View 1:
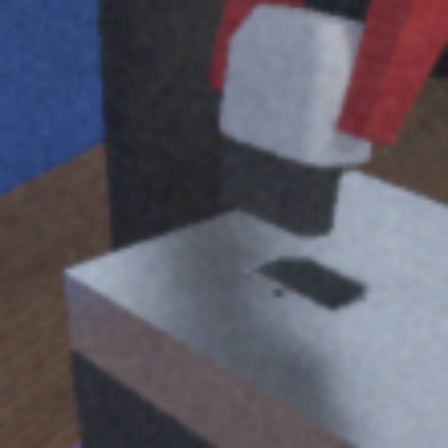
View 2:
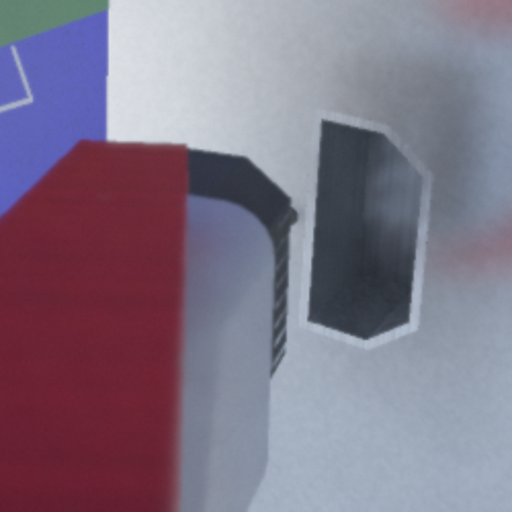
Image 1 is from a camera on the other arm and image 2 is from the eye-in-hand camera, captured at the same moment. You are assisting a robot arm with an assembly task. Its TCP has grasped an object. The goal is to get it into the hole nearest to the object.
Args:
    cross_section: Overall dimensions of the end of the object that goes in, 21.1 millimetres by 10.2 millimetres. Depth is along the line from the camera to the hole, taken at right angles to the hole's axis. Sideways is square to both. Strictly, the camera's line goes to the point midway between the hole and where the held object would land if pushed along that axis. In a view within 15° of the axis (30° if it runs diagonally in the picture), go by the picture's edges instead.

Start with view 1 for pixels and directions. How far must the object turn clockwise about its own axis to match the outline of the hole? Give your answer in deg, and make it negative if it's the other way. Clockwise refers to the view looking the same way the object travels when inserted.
1.0
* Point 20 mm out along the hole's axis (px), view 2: [261, 328]
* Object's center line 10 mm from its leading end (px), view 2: [190, 323]
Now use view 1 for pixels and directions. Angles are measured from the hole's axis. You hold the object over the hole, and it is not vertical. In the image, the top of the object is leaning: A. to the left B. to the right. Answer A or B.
B
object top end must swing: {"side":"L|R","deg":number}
{"side":"L","deg":8.8}
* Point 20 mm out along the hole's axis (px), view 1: [313, 175]
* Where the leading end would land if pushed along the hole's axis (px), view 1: [282, 289]
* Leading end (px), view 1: [281, 217]
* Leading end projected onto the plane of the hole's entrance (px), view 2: [306, 210]
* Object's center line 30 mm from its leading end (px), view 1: [307, 44]
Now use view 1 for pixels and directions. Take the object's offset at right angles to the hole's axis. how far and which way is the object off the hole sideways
5.4 mm left
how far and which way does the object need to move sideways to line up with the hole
5.4 mm right
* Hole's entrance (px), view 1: [312, 280]
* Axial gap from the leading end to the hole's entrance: 13.8 mm
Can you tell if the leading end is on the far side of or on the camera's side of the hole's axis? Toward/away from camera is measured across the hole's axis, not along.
Camera's side
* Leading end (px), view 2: [233, 265]
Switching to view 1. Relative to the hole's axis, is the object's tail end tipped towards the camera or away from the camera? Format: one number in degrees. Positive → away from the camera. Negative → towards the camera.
6.8
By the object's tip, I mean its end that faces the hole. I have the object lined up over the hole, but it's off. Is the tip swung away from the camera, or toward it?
Toward the camera.
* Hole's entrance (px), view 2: [364, 236]
